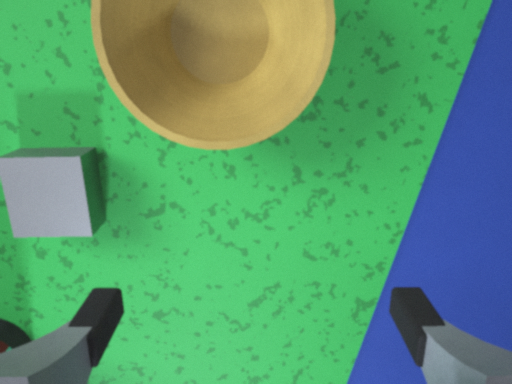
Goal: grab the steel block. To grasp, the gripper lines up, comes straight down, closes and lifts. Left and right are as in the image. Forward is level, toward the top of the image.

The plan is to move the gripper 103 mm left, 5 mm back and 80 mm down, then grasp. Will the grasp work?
Yes.

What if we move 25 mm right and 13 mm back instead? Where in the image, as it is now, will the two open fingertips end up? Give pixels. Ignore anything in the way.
(200, 333) and (459, 332)

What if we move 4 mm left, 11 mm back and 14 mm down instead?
(128, 304) and (364, 304)

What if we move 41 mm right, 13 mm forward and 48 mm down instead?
(247, 211) and (453, 210)

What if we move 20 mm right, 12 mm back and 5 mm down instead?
(186, 321) and (437, 320)

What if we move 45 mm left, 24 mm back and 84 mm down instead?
(91, 251) and (255, 251)

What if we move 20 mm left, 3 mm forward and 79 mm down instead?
(130, 208) and (304, 207)

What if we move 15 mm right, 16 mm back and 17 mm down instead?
(180, 313) and (411, 312)
